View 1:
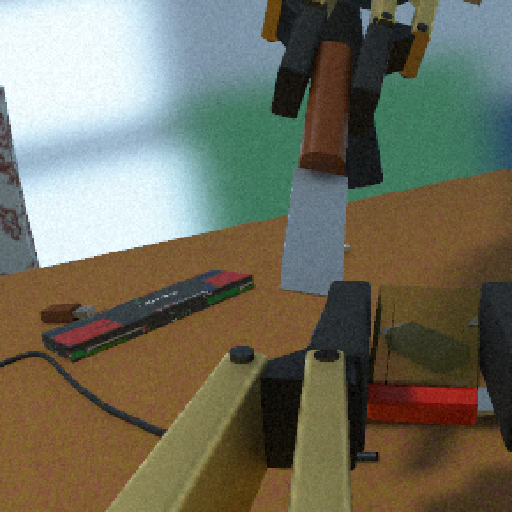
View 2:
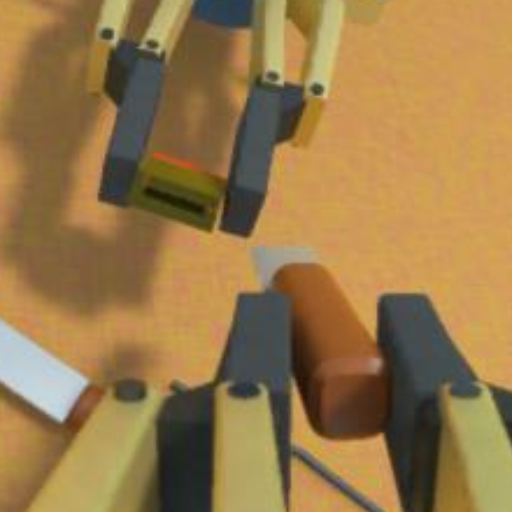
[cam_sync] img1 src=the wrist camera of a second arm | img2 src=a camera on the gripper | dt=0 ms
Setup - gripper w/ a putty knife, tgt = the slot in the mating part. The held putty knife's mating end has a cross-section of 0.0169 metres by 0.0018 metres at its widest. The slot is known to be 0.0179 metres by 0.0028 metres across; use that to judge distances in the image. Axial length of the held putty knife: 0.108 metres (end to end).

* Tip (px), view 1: (310, 293)
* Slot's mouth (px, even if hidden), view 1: (430, 298)
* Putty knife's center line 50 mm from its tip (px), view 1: (322, 161)
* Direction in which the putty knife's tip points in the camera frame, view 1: [0.00, 0.74, -0.67]
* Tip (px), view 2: (279, 246)
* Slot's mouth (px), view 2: (173, 201)
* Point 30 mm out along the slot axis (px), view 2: (158, 225)
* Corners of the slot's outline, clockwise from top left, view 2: (145, 186), (205, 207), (202, 216), (142, 196)
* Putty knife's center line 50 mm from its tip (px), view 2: (303, 298)
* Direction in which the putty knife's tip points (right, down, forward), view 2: [-0.13, -0.14, 0.98]
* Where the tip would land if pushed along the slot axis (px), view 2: (279, 245)
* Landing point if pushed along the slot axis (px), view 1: (309, 297)

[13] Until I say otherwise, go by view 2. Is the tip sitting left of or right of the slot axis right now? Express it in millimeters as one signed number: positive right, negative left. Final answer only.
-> 29.5

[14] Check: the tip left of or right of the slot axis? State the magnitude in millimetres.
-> Right, 29.5 mm

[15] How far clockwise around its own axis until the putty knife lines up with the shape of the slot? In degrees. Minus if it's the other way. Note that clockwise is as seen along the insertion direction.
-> 18

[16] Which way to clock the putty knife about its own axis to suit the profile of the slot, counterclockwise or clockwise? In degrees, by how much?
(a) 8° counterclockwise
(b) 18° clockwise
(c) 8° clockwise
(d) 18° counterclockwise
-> b

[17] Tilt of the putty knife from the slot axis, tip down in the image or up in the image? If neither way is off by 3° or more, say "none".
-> none

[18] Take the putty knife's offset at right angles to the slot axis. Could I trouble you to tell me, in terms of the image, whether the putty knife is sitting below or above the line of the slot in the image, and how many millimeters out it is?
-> Below, 12.7 mm

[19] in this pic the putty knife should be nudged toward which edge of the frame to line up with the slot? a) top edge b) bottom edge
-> a

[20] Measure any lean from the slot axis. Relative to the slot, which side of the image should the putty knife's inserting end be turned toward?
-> Right

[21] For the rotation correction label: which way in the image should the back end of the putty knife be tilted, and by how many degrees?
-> Left, 6°

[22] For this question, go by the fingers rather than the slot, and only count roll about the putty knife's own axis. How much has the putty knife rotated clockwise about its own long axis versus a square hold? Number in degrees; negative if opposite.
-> 0

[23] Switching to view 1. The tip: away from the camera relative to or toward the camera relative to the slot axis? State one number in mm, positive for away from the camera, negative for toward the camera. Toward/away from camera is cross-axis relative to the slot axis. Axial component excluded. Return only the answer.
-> 7.3

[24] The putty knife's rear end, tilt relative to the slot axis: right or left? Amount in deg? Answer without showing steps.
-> Left, 6°

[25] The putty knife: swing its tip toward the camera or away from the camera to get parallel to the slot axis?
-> Toward

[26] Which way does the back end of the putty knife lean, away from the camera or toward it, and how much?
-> Toward the camera, 2 degrees.

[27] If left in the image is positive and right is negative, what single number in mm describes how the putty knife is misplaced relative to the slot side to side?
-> +31.2 mm

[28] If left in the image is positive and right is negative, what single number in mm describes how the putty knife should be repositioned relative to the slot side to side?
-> -31.2 mm
